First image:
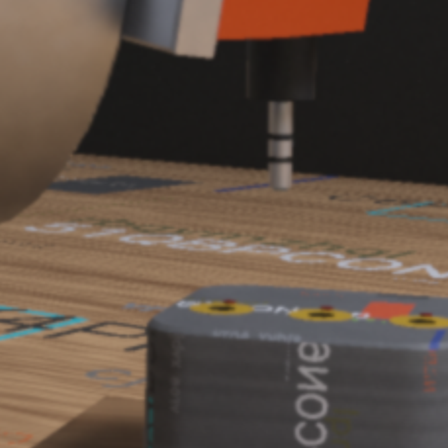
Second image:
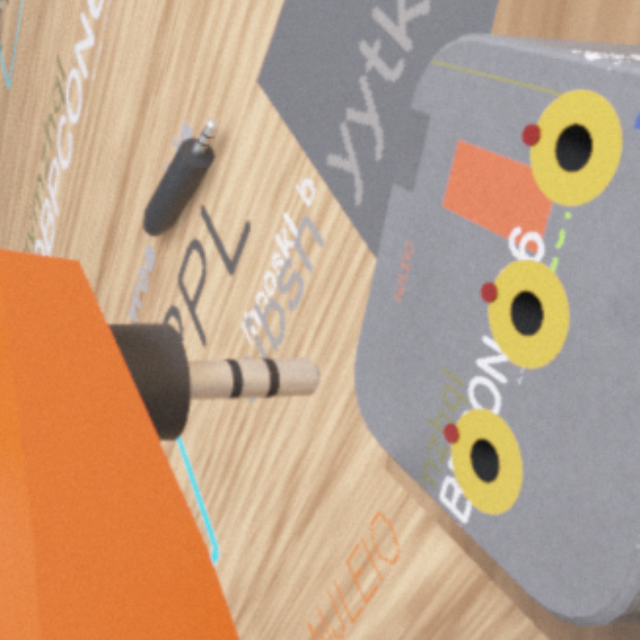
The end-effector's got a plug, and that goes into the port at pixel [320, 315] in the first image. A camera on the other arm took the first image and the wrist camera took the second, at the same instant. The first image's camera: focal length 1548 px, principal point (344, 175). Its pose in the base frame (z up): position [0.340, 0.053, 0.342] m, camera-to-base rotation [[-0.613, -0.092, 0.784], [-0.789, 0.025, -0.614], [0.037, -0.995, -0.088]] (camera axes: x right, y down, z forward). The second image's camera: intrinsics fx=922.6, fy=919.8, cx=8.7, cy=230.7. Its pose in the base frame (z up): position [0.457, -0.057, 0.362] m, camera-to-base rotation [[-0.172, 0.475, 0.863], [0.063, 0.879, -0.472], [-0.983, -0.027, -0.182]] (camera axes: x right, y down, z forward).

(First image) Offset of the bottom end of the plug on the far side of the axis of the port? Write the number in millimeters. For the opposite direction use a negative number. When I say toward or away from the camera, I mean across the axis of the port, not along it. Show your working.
The first image: leading end at (280, 189), port at (320, 315)
The second image: leading end at (313, 376), port at (526, 313)
Let g be the gap along the axis, d the offset away from the first image's camera, and s the offset to the right in the first image
s ≈ -6.9 mm
In the first image it looks 18.8 mm out along the axis: 0.98 g + 0.18 d = 18.8
In the second image it looks 17.2 mm out along the axis: 0.77 g + 0.62 d - 0.14 s = 17.2
Solving: g = 18.6 mm, d = 3.1 mm
So: 3.1
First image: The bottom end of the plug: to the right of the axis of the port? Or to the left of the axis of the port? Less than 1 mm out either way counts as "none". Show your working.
Leading end at (280, 189), port at (320, 315)
Gap along the axis ≈ 18.5 mm
Pushed straight in, it lands at (276, 309)
Its miss has a component of 45.0 px left
Scale that way ≈ 6.57 px/mm
Offset = 45.0 / 6.57 = 6.8 mm
So: left
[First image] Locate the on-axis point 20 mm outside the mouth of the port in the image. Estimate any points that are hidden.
(325, 183)
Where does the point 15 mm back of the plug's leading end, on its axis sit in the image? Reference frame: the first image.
(280, 91)
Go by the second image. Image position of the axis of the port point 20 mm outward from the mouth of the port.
(323, 311)
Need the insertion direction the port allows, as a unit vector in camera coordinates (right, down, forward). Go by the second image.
[0.98, 0.03, 0.18]
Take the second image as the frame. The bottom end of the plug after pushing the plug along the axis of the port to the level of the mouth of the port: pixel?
(492, 375)
